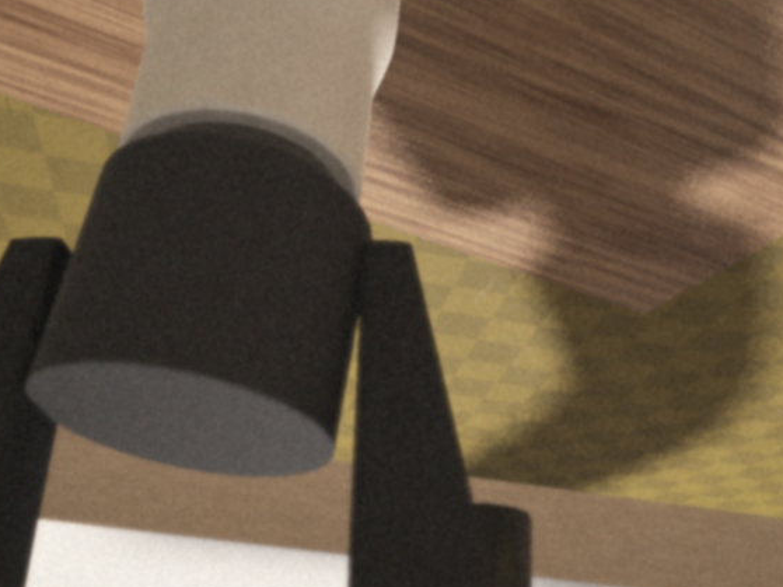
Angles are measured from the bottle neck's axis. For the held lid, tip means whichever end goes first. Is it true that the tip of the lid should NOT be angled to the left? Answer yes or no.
no

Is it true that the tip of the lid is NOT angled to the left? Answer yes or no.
yes

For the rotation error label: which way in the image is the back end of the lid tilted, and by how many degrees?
Left, 3.5°

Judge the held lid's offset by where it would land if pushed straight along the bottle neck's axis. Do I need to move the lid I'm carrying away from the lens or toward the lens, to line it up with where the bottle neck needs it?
I need to move it toward the lens.

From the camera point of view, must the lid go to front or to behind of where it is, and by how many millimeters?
To front, 1.5 mm
